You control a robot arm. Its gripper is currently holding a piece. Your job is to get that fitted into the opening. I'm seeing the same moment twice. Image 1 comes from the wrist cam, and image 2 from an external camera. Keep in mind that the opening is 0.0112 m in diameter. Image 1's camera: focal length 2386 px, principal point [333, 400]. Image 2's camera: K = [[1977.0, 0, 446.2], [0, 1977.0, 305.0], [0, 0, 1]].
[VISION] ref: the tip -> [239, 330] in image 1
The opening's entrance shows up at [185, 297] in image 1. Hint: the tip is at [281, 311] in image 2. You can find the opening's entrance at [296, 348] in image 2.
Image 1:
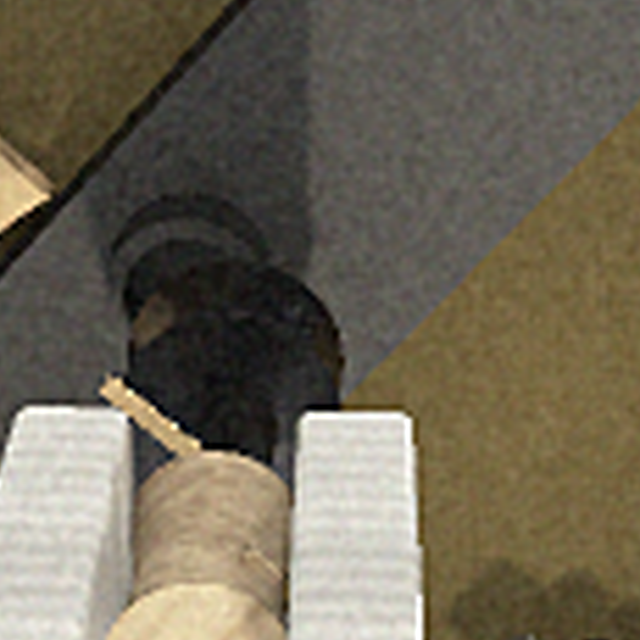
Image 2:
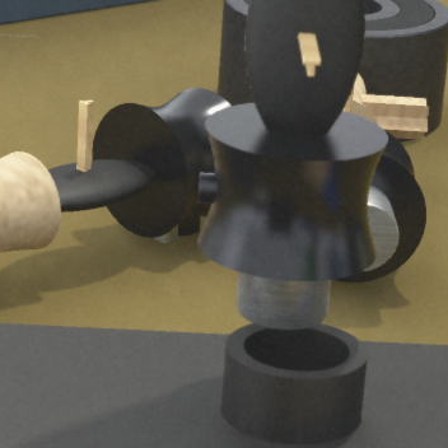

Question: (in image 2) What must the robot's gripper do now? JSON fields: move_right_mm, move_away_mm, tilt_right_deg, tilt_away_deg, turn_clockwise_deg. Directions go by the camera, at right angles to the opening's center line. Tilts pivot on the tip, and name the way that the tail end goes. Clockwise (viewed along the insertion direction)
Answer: {"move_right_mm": 1.9, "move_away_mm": -5.1, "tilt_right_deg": 0, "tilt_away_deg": 0, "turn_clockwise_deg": 0}
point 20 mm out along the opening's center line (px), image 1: [169, 383]
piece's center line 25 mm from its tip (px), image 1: [225, 445]
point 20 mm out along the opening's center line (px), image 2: [312, 167]
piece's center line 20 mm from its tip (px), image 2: [296, 133]
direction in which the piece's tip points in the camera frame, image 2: [-0.11, 0.92, 0.38]
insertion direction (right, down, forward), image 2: [-0.11, 0.92, 0.38]
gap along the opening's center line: 1.8 mm
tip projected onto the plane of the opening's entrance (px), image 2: [280, 327]
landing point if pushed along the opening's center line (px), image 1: [240, 322]

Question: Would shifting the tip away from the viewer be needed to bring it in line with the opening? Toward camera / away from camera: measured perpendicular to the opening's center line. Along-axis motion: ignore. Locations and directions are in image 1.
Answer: no

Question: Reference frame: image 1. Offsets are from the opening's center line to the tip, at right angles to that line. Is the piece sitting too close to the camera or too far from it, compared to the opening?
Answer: Too far
